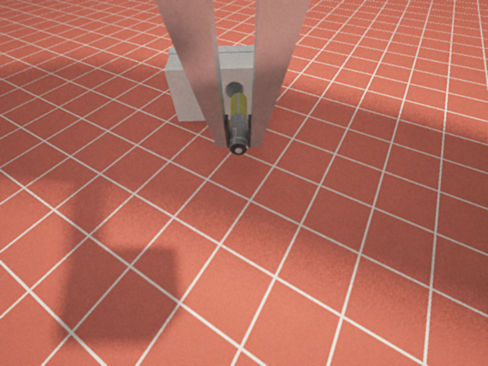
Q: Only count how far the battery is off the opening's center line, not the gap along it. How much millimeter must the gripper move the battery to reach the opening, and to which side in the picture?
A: 2.7 mm to the left
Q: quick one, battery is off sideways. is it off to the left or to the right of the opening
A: to the right
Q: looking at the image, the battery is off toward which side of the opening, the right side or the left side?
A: the right side
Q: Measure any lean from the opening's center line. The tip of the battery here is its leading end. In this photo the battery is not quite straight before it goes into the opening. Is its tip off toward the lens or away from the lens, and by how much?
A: Toward the lens, 4°
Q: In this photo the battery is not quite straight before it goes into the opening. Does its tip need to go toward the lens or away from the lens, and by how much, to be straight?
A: Away from the lens, 4°
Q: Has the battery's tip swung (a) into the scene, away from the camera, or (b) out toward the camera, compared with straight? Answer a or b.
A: b
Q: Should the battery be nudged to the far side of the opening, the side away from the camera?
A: No
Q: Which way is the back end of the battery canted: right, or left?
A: It's canted left.
